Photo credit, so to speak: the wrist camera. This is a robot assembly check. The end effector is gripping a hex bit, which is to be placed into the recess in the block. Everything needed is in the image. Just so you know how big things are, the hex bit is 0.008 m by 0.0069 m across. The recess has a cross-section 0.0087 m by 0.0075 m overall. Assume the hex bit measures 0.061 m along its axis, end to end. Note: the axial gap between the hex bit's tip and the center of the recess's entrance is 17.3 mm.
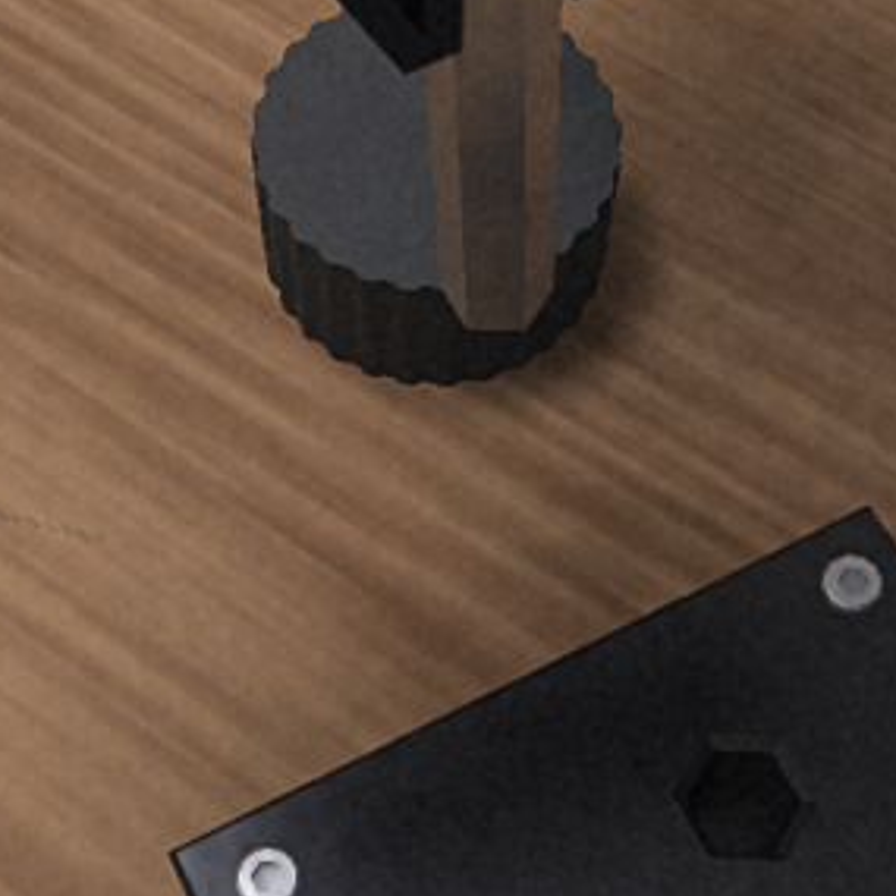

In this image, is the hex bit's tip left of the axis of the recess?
Yes
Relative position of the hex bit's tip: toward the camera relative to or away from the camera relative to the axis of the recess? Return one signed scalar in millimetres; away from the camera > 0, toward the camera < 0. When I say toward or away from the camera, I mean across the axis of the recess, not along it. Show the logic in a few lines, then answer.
Lower end at (497, 291), recess at (745, 796)
Gap along the axis ≈ 17.3 mm
Pushed straight in, it lands at (488, 408)
Its miss has a component of 314.4 px away from the camera
Scale that way ≈ 11.99 px/mm
Offset = 314.4 / 11.99 = 26.2 mm
=> 26.2
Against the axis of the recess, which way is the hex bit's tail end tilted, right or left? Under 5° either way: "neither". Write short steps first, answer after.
Lower end at (497, 291)
30 mm back along its center line: (491, 16)
If it were straight, that would be at (519, 6)
The difference has a component of 24.2 px left
At about 17.49 px/mm, that's 24.2 / 17.49 = 1.4 mm
Its tail end leans asin(1.4 / 30) = 3° that way, so its lower end points right
=> neither
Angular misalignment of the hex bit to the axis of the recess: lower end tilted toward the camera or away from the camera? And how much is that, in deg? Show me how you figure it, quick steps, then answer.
Lower end at (497, 291)
30 mm back along its center line: (491, 16)
If it were straight, that would be at (519, 6)
The difference has a component of 15.2 px toward the camera
At about 14.0 px/mm, that's 15.2 / 14.0 = 1.1 mm
Its tail end leans asin(1.1 / 30) = 2° that way, so its lower end points away from the camera
=> 2° away
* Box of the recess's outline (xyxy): [689, 746, 801, 848]
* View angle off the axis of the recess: 20°
